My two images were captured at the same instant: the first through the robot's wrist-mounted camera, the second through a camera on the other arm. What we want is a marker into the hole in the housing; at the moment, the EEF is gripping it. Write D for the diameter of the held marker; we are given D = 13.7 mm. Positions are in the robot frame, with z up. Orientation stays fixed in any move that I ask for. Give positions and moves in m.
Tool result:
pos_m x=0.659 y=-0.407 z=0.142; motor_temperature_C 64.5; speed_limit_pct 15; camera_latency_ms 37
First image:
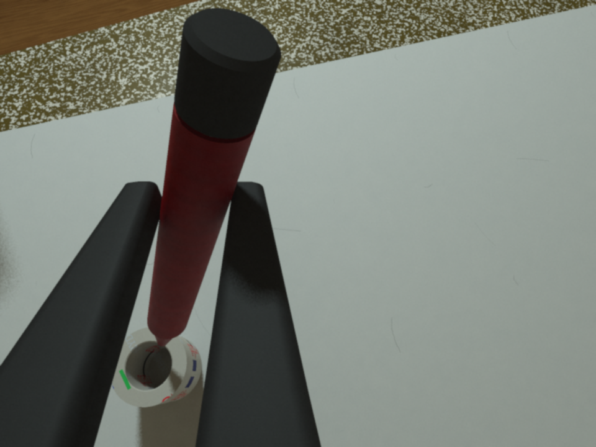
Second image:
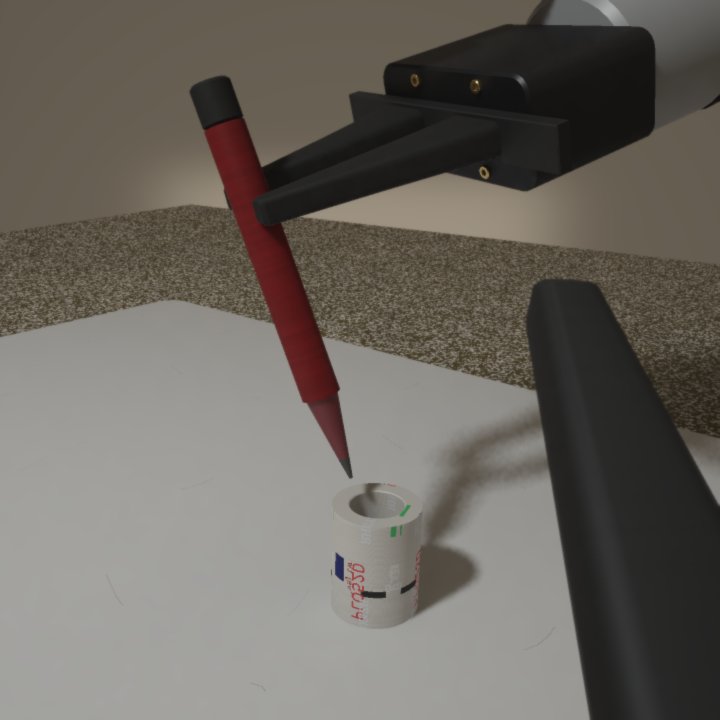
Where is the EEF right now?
x=0.659 y=-0.407 z=0.142
